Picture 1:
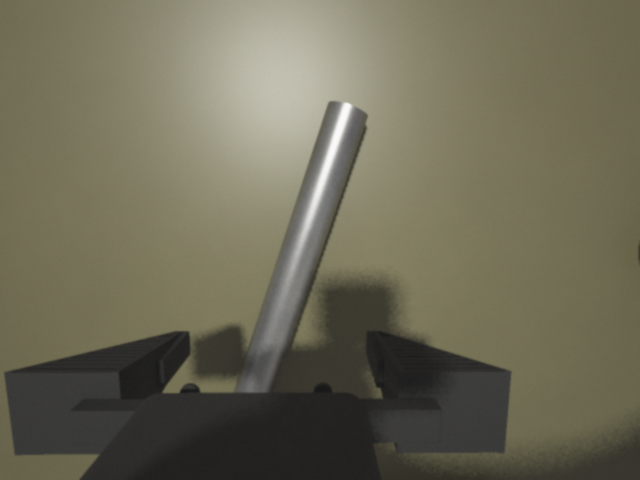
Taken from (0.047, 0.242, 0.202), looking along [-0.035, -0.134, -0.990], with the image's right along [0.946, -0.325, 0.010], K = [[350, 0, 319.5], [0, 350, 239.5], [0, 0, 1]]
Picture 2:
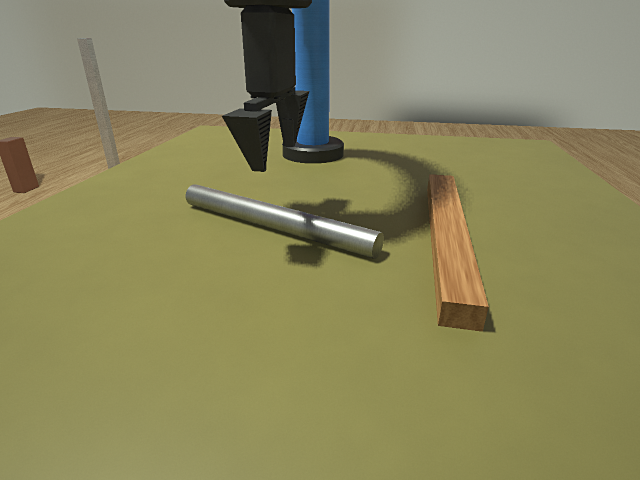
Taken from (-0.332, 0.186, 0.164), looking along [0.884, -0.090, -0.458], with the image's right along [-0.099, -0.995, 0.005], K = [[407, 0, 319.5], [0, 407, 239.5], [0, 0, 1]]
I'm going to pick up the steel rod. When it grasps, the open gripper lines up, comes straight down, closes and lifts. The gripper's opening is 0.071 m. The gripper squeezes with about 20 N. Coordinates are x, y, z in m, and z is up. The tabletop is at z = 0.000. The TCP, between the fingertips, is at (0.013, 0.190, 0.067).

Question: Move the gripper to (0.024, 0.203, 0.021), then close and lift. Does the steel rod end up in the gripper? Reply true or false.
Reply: false

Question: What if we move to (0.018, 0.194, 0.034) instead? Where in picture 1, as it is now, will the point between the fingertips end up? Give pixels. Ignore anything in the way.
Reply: (292, 302)

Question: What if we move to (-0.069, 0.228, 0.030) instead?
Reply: (107, 293)

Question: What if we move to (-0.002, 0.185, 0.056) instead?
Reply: (253, 351)

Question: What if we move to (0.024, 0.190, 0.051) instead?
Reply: (306, 319)

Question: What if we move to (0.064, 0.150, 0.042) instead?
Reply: (410, 360)

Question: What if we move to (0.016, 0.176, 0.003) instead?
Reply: (303, 315)

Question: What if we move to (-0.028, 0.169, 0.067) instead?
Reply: (203, 417)

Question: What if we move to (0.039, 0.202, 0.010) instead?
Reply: (325, 264)
